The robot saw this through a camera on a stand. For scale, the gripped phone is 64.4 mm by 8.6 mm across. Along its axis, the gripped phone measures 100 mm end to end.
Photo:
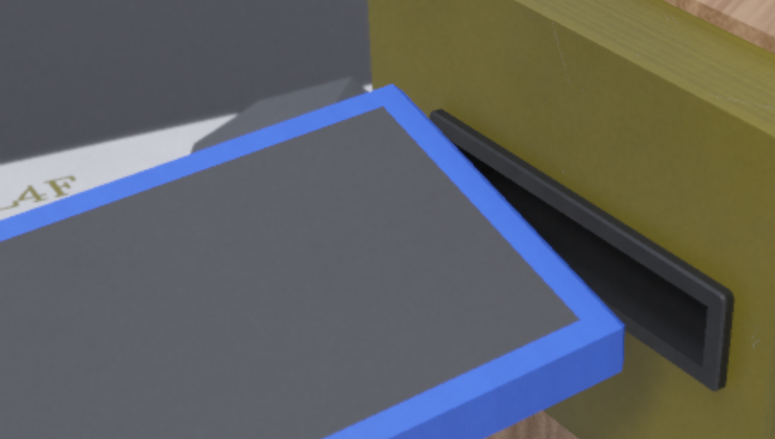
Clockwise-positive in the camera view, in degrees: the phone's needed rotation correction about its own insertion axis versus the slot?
-9°
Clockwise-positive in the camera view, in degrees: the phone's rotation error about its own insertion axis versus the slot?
9°
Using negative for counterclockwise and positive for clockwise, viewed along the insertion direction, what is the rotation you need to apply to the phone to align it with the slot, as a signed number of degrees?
-9°
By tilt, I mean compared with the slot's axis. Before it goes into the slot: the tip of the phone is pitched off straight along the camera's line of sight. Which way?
Toward the lens
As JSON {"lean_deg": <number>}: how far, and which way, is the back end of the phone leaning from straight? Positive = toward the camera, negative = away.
{"lean_deg": -9}
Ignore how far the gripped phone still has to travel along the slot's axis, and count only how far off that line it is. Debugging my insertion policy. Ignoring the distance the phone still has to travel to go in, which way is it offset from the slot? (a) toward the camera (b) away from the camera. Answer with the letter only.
a
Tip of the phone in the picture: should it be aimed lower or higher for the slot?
lower
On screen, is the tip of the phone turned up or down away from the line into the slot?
up
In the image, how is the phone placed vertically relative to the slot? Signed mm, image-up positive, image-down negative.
+6.7 mm
